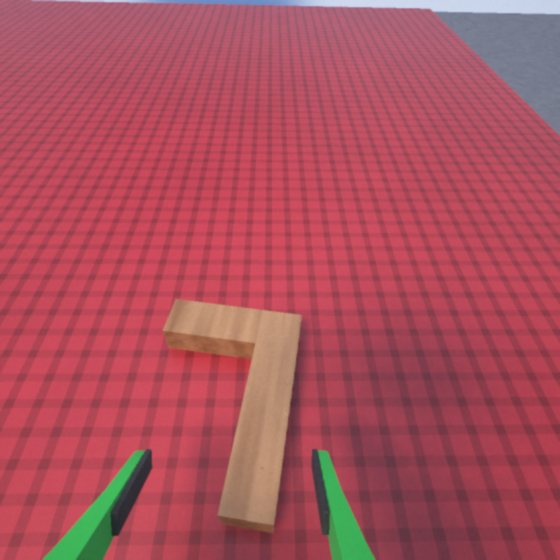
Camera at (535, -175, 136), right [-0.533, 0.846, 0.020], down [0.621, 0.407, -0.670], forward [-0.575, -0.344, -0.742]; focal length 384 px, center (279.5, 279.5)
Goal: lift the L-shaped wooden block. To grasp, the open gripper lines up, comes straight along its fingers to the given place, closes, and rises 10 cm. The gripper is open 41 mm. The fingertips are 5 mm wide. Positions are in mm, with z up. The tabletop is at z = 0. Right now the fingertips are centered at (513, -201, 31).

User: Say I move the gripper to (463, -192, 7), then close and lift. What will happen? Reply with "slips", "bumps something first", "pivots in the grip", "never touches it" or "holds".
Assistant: bumps something first

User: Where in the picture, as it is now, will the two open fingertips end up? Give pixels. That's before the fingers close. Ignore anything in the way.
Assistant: (282, 372) and (392, 373)

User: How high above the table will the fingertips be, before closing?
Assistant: 7 mm
